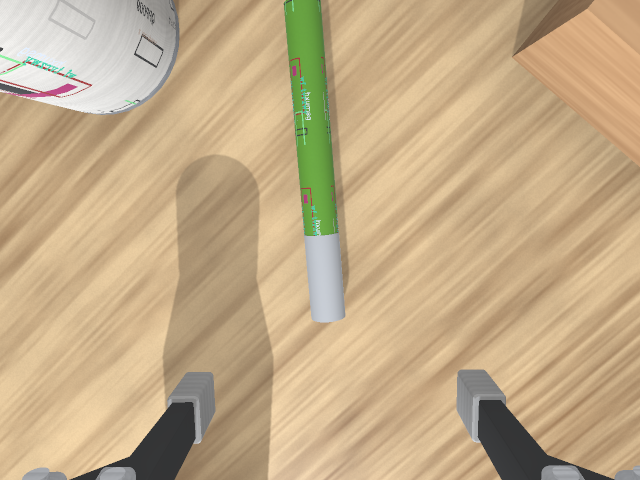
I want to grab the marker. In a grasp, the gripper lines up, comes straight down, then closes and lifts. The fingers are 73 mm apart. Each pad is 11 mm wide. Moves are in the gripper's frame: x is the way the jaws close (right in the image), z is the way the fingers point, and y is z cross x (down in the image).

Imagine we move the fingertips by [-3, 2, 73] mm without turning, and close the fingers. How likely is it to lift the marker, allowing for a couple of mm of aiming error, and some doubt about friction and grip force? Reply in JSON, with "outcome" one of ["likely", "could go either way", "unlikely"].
{"outcome": "could go either way"}

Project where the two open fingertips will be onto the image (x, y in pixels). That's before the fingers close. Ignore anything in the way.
[248, 320] and [405, 318]

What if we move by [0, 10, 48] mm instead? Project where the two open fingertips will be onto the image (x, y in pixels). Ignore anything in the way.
[245, 358] and [423, 356]

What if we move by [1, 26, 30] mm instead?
[241, 420] and [435, 419]
